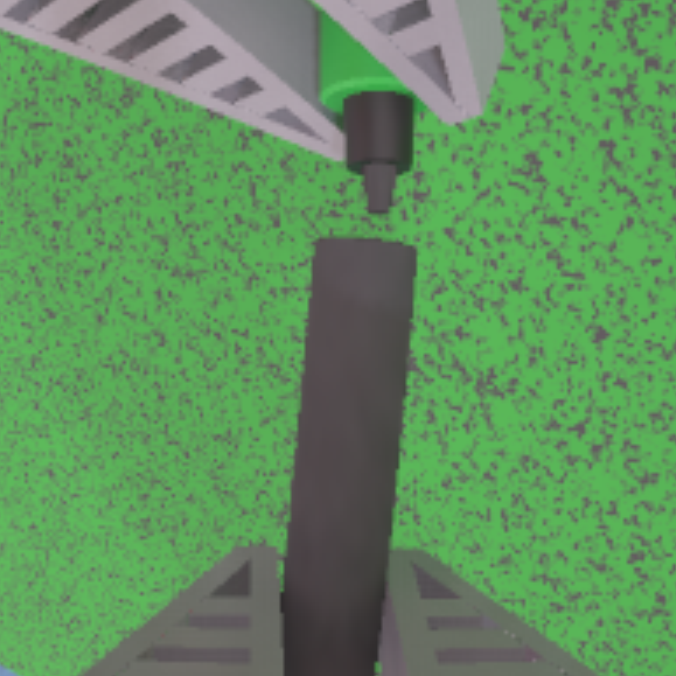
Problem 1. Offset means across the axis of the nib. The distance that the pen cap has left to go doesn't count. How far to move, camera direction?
3.1 mm toward the camera.
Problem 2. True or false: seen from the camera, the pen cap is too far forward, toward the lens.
False
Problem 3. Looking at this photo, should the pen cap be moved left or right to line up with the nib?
It should be moved right.
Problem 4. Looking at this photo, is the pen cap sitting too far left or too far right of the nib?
It's sitting too far left.
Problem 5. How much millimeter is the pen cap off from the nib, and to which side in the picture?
1.4 mm to the left
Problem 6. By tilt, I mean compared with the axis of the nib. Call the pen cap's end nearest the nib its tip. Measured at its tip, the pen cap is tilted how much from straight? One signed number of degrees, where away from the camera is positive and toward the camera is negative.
-4°
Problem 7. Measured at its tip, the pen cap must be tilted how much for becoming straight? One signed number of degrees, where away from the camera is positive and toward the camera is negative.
+4°
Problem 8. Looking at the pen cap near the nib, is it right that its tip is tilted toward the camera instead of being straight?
Yes
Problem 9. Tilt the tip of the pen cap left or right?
Left
